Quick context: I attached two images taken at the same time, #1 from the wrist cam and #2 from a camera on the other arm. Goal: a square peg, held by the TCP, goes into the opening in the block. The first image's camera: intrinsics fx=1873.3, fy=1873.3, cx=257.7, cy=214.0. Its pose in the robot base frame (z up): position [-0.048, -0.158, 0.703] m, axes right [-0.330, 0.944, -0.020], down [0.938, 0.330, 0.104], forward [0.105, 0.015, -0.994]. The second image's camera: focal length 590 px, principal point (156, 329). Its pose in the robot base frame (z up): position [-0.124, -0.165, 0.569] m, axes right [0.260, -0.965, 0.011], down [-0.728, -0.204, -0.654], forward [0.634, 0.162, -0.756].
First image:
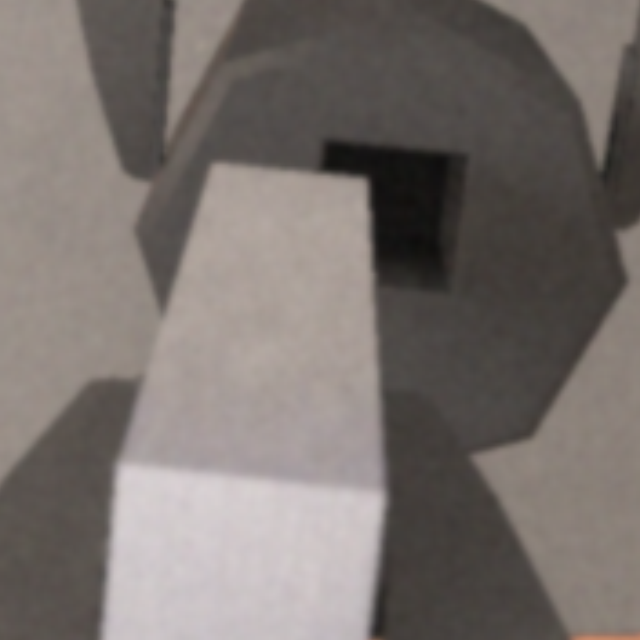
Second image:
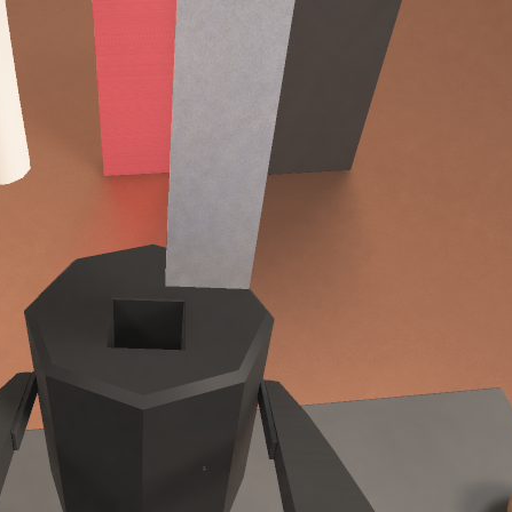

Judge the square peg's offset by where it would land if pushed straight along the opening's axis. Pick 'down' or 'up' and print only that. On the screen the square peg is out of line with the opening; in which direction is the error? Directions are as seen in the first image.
up

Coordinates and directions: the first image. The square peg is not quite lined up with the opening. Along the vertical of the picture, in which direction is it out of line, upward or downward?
Upward

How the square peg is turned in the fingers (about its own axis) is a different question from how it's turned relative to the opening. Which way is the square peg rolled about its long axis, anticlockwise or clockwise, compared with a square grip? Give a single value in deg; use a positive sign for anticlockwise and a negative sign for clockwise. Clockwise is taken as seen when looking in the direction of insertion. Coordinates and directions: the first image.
-4

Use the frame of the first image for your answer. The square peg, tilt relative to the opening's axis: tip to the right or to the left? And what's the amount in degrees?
0 degrees

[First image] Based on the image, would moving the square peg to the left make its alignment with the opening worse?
Yes

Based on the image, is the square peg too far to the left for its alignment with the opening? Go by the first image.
Yes

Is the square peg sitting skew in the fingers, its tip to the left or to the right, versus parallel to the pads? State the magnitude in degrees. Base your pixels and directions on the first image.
0 degrees
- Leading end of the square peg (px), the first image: (281, 245)
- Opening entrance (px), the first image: (388, 218)
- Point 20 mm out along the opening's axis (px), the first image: (393, 258)
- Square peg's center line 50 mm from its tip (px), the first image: (265, 375)
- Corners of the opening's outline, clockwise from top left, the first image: (324, 140), (469, 155), (451, 295), (309, 279)
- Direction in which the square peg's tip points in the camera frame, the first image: [0.04, -0.24, 0.97]
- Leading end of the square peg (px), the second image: (205, 263)
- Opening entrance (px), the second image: (146, 322)
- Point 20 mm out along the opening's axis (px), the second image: (147, 258)
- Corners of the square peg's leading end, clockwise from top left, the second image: (166, 240), (242, 243), (249, 289), (165, 286)
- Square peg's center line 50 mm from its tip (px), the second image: (227, 36)
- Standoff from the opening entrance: 1.88 cm
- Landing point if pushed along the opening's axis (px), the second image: (200, 323)
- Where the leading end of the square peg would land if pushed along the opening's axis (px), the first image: (284, 208)

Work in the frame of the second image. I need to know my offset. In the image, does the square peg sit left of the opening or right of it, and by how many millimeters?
Right of it, 13.9 mm

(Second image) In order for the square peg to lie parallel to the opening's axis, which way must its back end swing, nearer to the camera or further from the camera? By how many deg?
0 degrees
